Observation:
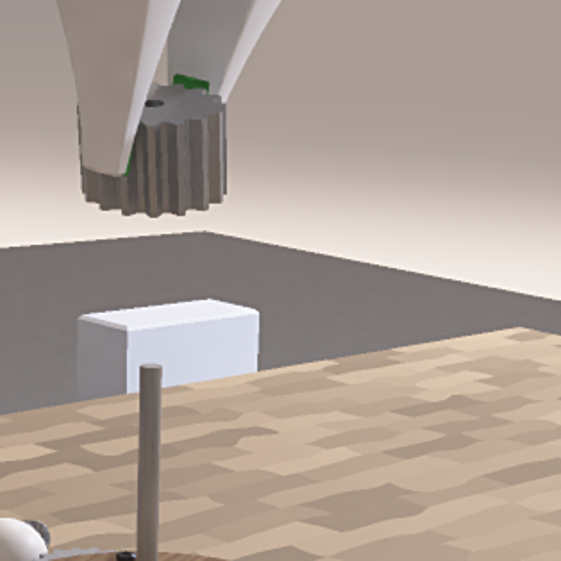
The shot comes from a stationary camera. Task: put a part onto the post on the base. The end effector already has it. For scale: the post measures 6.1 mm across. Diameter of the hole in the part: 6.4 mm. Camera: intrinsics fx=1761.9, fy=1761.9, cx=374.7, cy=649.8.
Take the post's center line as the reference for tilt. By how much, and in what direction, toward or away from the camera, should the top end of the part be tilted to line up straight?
12° away from the camera

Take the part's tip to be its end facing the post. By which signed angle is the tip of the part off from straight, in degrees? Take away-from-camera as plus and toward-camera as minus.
+12°
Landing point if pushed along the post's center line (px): (151, 365)

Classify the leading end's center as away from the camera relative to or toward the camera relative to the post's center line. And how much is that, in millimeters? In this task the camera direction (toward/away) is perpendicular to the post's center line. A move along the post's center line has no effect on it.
Hard to tell from this view: somewhere between 6.0 mm toward and 4.0 mm away. A closer look or another angle would help.
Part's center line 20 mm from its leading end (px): (152, 115)
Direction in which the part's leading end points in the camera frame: [-0.03, 0.83, 0.55]
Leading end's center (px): (154, 192)
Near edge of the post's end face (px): (151, 368)
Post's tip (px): (151, 365)
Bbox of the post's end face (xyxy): [139, 363, 162, 368]
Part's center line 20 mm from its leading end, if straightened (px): (156, 112)

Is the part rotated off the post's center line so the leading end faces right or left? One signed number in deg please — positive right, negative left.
3
